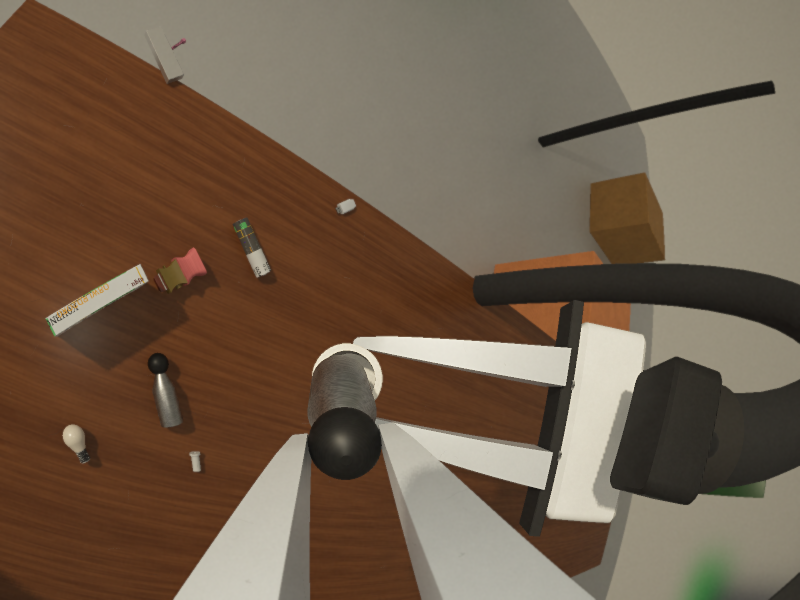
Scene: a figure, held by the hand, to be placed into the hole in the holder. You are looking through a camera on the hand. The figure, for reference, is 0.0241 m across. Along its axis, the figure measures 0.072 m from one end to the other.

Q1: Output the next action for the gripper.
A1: Swing the figure's back end 6° to the left and 17° toward the top of the picture, pivoting on its leading end. Shift the figure 0.3 cm to the right and 0.2 cm toward the top of the picture. Then slide it straight in.
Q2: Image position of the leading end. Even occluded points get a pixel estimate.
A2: (339, 382)
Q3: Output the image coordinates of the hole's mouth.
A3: (346, 378)
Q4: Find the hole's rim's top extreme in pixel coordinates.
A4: (347, 350)
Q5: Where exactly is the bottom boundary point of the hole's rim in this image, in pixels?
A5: (346, 406)
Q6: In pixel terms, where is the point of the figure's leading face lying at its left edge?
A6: (312, 382)
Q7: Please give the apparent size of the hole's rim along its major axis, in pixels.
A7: 57
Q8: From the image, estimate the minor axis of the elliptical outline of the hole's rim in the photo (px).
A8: 56
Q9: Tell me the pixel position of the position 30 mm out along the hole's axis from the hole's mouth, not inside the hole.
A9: (341, 378)
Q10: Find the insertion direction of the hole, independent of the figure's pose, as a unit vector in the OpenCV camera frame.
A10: [-0.05, 0.18, 0.98]
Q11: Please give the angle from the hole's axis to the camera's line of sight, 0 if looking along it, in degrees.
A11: 4
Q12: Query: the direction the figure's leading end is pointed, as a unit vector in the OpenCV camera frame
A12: [-0.15, -0.12, 0.98]
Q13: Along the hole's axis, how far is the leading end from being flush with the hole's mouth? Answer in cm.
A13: Can't tell exactly when looking along the axis: roughly 0 to 1.9 cm. A look from the side would help.
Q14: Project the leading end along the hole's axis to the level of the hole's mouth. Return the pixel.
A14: (340, 382)
